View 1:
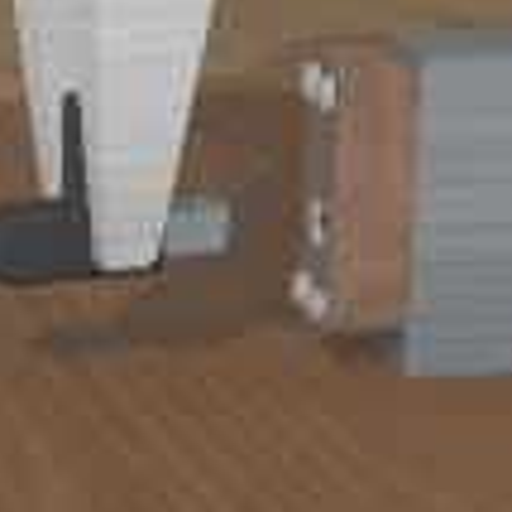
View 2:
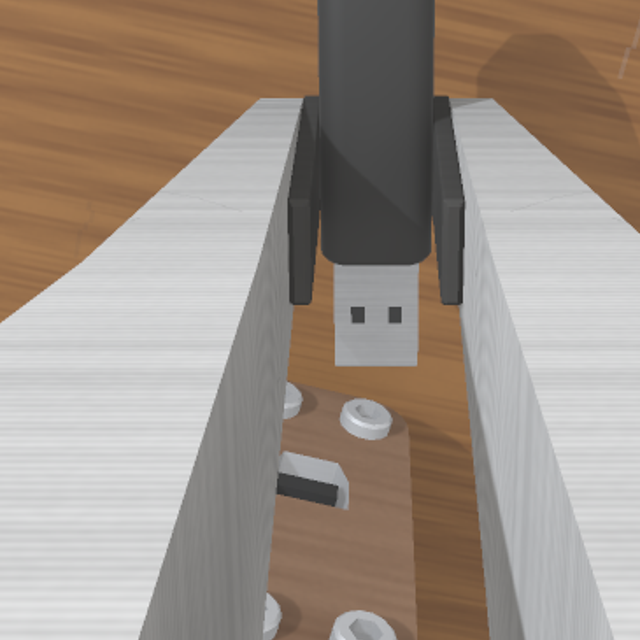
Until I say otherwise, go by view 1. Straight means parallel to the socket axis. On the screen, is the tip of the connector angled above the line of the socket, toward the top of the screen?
Yes
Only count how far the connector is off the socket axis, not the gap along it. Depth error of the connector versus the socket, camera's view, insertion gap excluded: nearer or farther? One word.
farther
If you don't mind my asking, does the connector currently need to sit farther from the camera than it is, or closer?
closer
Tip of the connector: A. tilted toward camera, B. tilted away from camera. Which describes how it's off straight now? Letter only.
B
